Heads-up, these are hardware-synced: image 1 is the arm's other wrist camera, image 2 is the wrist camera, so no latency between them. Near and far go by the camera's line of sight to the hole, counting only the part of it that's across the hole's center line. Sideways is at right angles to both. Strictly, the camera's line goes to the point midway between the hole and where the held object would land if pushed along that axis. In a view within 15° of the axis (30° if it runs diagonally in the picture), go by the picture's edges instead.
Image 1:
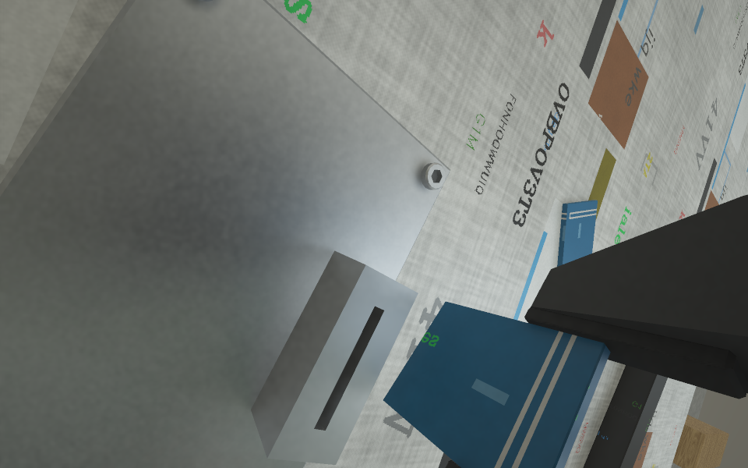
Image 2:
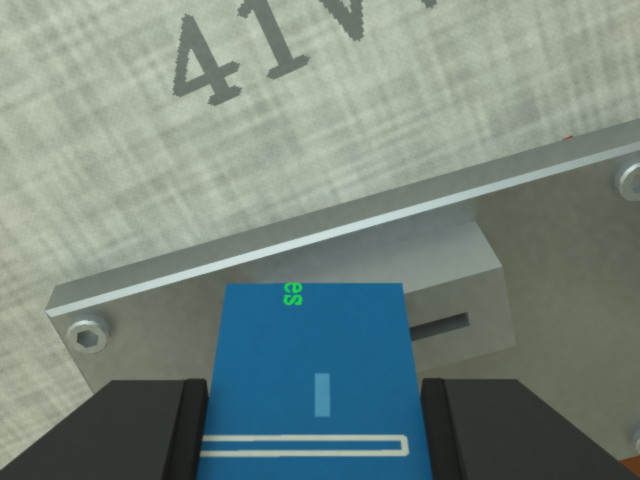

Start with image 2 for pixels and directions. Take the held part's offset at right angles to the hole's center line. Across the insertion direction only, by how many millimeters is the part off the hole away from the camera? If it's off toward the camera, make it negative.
-13 mm
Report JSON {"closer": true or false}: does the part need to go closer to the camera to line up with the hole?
{"closer": false}
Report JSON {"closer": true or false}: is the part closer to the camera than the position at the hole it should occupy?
{"closer": true}
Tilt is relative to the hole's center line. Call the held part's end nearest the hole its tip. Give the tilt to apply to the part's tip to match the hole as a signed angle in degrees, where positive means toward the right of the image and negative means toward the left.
-6°
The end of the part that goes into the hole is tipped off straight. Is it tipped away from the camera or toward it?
toward
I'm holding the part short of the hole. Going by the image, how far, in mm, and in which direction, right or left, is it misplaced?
9 mm, left
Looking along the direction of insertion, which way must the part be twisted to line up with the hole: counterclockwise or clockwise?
counterclockwise
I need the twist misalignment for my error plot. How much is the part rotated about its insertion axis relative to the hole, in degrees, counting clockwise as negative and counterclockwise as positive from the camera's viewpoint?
-15°
